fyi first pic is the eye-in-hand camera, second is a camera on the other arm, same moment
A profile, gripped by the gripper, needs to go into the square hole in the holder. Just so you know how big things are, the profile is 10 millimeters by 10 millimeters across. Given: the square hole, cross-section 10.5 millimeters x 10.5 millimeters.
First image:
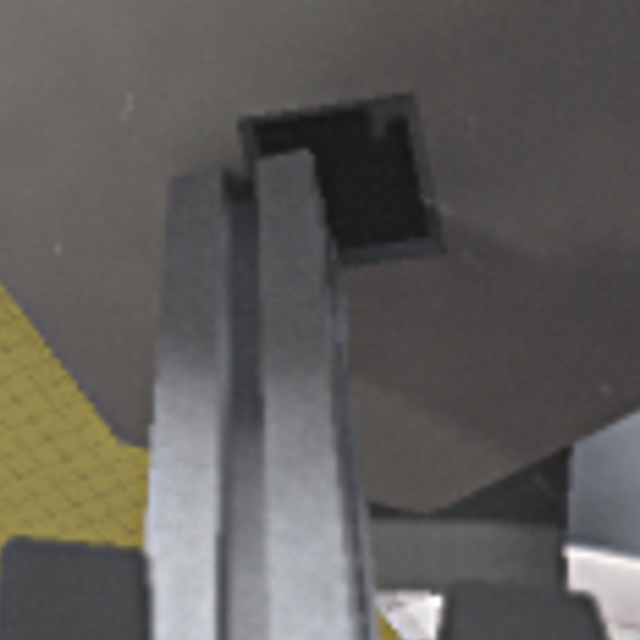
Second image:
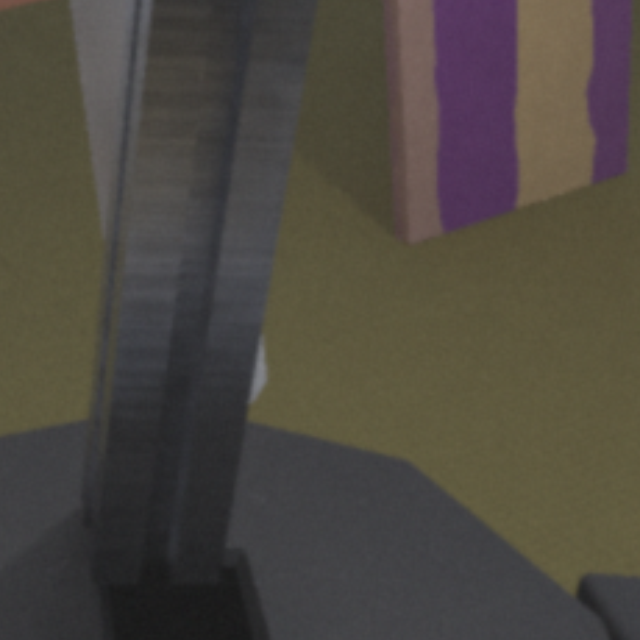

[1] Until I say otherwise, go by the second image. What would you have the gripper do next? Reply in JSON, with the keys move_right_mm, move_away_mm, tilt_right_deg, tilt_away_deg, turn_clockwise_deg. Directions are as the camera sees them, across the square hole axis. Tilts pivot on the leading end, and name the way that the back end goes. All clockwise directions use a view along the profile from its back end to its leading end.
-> {"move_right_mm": 3.1, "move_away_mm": -5.9, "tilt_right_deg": -1, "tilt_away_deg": 4, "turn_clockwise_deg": 2}
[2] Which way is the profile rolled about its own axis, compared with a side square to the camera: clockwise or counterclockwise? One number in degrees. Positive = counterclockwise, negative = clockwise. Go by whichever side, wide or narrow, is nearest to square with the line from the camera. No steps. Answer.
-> +13.0
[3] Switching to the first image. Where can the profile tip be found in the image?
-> [255, 227]
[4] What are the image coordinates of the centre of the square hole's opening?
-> [341, 186]
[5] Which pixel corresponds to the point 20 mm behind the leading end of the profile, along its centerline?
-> [258, 361]
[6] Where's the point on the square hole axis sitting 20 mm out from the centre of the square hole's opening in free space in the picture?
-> [332, 321]
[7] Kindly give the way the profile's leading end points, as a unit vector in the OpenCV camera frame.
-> [0.13, -0.31, 0.94]
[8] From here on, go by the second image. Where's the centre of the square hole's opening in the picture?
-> [180, 599]
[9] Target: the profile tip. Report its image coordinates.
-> [146, 538]
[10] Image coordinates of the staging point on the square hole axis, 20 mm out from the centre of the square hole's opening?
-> [208, 373]
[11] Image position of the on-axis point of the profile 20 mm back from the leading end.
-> [173, 332]
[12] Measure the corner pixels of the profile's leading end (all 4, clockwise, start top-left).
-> [80, 497], [196, 498], [218, 584], [92, 584]
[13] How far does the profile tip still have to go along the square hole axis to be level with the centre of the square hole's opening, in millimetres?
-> 0.5 mm
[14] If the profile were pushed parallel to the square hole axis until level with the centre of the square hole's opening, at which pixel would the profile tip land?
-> [146, 544]
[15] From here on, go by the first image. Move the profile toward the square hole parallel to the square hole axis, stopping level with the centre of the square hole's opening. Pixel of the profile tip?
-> [255, 224]
